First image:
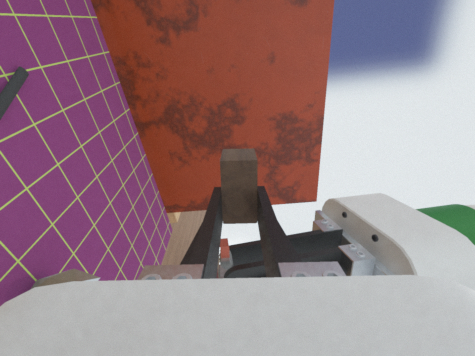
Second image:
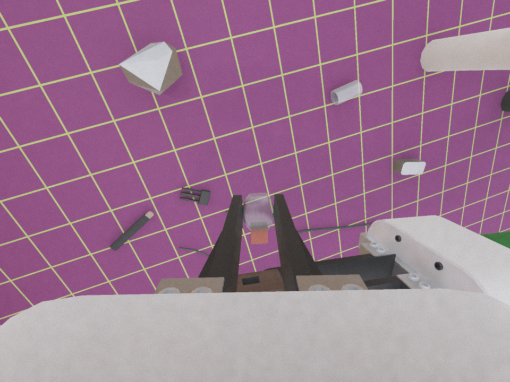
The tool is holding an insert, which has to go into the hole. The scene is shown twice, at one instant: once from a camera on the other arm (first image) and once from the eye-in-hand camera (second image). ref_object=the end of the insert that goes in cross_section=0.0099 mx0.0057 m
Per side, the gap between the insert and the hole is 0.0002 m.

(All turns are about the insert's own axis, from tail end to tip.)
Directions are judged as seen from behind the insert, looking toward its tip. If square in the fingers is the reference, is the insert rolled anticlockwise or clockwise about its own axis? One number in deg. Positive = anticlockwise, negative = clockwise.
+4

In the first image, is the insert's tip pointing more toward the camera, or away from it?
Toward
